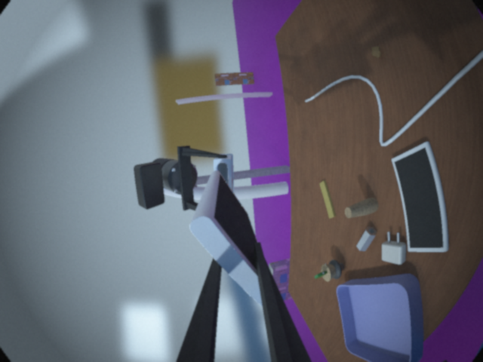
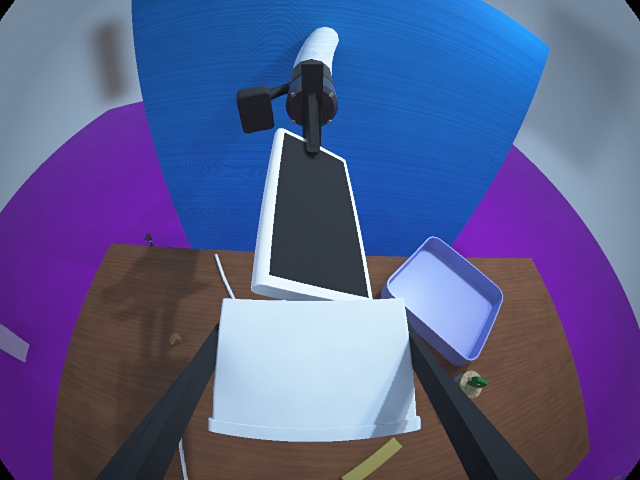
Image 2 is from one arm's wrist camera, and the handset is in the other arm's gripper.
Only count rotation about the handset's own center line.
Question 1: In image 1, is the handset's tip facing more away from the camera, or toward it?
Away
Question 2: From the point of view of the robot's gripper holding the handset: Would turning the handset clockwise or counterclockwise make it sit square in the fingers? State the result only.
Clockwise
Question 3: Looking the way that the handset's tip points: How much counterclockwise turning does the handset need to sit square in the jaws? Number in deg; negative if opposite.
-32
